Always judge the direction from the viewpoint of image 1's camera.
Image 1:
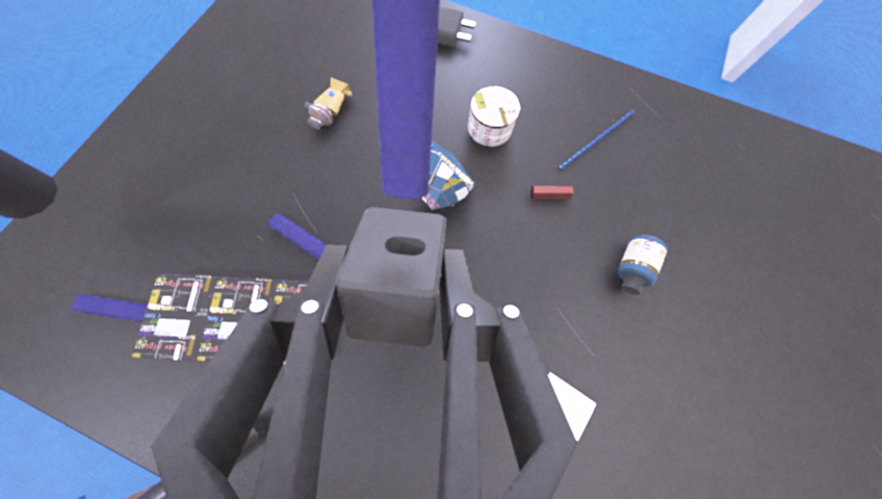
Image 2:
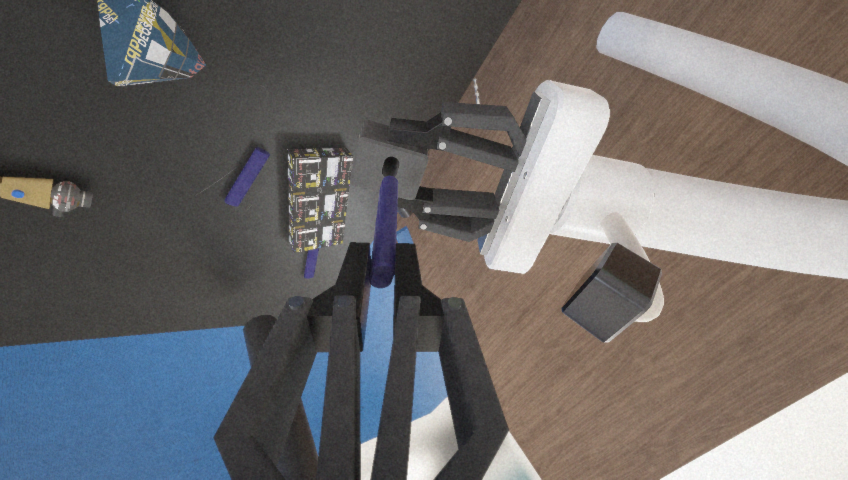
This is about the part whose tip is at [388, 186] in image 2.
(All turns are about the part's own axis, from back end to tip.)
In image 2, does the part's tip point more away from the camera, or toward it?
away

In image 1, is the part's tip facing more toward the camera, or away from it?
away

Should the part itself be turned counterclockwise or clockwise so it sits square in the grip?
counterclockwise
